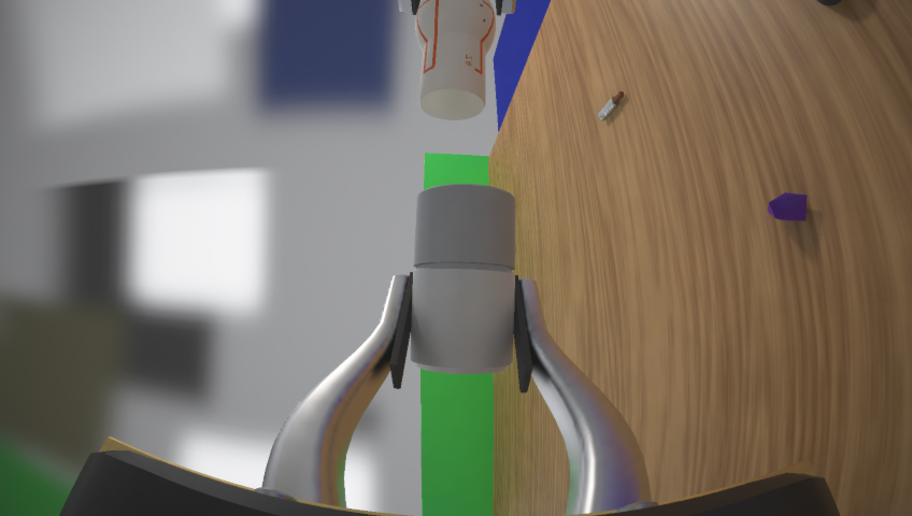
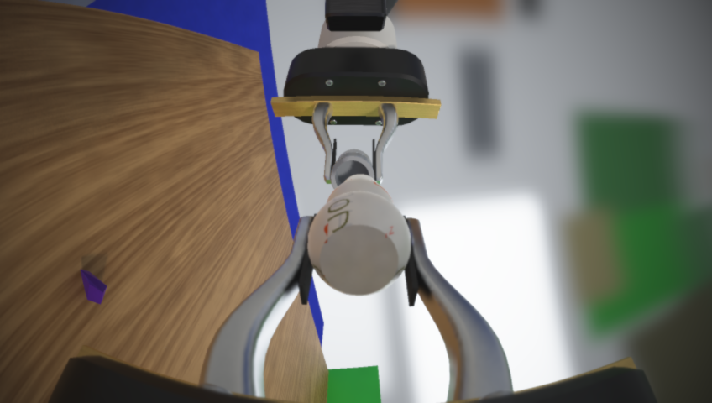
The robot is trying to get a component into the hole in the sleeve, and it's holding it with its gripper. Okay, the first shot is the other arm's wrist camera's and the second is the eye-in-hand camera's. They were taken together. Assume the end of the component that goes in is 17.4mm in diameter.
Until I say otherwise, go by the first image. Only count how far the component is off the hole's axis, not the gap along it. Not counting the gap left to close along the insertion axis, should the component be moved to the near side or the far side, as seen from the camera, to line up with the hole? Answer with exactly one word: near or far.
near
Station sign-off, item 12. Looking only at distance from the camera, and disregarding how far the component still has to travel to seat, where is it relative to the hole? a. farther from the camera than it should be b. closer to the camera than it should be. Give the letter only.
a
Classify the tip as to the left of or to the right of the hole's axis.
left
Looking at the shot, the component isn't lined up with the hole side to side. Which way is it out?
Left
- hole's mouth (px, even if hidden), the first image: [466, 198]
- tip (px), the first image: [452, 105]
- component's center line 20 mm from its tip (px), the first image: [454, 46]
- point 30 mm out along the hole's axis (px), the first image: [469, 88]
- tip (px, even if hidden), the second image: [360, 193]
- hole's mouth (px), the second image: [352, 177]
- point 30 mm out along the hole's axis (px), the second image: [350, 190]
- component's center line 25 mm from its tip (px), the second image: [359, 210]
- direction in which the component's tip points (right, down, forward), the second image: [0.02, -0.26, 0.97]
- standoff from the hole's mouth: 26.0 mm
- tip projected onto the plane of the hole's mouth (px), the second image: [360, 181]
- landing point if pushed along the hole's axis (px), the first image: [448, 200]
